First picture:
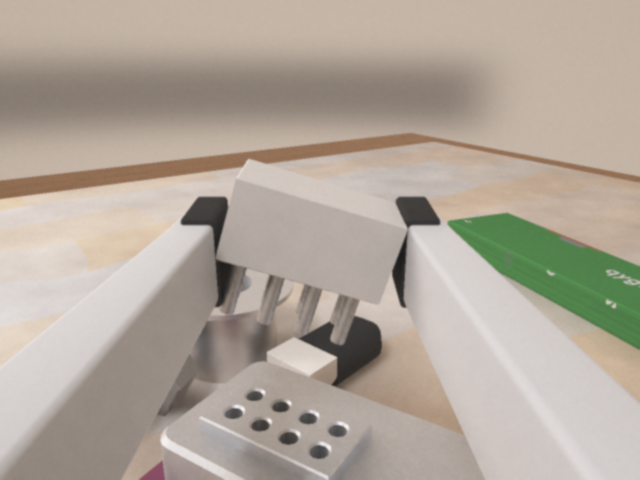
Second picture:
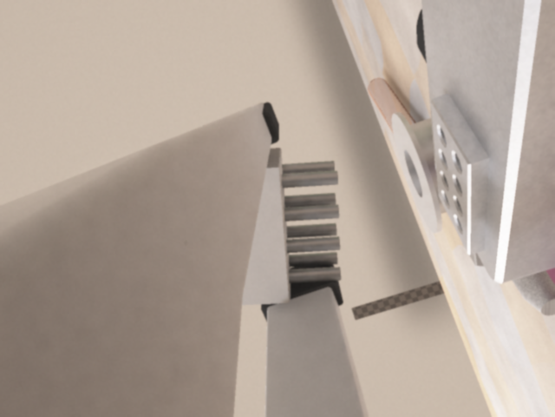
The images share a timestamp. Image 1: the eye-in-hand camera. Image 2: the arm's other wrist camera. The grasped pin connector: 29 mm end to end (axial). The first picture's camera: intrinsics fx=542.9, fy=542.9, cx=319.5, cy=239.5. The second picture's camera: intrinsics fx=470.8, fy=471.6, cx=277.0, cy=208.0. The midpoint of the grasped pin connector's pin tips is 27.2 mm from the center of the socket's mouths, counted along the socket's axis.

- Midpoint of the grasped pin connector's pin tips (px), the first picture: (283, 316)
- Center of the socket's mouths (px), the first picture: (284, 420)
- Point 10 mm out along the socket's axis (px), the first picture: (284, 384)
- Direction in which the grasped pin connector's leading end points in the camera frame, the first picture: [-0.29, 0.90, 0.33]
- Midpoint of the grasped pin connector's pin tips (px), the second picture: (337, 220)
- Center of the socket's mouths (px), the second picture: (450, 183)
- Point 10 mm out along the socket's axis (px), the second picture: (408, 197)
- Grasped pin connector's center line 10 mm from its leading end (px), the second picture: (295, 223)
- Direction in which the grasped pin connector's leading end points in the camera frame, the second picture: [1.00, -0.06, -0.05]
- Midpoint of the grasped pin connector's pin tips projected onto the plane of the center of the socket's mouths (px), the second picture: (450, 182)
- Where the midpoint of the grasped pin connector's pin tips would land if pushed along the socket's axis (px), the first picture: (285, 420)

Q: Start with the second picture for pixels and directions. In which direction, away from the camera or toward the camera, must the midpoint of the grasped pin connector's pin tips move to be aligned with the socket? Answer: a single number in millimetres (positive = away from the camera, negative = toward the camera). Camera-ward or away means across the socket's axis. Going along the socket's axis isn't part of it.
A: 0

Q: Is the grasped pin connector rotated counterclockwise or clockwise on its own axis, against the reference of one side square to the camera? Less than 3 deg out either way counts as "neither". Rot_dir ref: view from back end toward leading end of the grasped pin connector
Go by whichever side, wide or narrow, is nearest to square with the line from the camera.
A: Clockwise

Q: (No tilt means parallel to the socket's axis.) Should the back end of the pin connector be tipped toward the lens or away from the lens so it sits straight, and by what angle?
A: Away from the lens, 7°

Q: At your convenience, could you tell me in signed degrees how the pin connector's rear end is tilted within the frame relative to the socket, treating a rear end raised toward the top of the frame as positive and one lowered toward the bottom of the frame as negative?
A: +15°

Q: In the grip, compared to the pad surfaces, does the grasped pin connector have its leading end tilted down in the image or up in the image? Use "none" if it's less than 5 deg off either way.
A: Down

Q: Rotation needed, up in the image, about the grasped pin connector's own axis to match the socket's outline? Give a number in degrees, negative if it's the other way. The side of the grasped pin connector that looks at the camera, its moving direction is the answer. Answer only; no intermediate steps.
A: -32

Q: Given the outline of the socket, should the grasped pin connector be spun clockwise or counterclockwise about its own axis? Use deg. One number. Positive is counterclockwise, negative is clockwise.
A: -32

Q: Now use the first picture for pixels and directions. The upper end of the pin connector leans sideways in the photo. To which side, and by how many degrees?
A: Right, 16°

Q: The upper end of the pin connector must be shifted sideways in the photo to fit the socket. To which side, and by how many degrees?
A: Left, 16°
